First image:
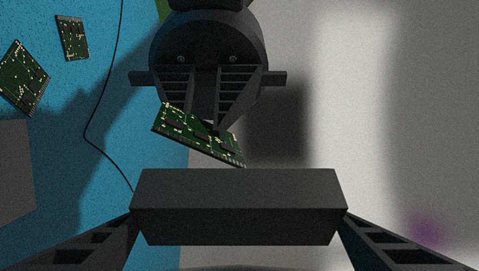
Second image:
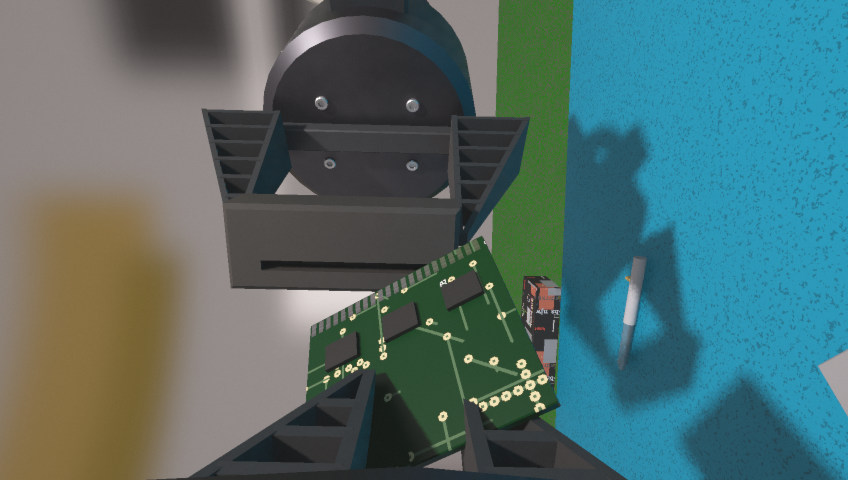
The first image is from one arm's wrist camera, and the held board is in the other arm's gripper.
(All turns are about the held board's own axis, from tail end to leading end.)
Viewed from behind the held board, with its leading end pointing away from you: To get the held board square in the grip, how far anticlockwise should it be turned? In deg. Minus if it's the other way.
-30

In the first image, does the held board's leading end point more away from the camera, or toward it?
Toward

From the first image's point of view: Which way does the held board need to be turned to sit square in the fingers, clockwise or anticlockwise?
Anticlockwise

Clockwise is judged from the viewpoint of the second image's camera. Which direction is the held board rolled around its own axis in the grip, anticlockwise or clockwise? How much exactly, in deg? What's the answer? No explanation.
30° anticlockwise

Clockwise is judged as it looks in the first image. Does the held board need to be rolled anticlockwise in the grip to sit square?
Yes
